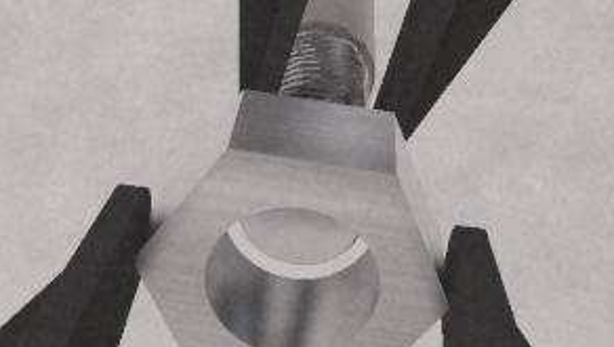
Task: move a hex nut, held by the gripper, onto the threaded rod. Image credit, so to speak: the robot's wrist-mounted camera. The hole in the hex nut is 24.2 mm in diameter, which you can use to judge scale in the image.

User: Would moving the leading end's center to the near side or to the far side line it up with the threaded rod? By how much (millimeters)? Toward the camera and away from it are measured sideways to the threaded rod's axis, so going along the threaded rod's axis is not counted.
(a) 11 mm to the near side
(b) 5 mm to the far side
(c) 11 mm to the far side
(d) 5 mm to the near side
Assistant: c

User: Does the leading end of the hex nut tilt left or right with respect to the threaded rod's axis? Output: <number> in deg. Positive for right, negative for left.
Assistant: 0.0

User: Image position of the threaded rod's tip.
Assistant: [301, 211]

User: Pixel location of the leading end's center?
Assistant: [301, 212]

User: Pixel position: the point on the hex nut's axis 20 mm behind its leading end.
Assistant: [292, 283]

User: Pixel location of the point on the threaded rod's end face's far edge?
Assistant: [295, 263]

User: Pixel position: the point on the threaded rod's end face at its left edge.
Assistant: [240, 204]

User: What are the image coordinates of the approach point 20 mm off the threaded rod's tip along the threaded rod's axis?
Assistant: [294, 272]

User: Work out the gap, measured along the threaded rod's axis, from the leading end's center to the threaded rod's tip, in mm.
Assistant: 20 mm

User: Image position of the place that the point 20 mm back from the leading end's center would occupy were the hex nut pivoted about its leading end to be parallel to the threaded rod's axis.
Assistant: [292, 282]

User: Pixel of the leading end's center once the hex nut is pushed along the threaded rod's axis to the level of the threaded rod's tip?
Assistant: [307, 157]
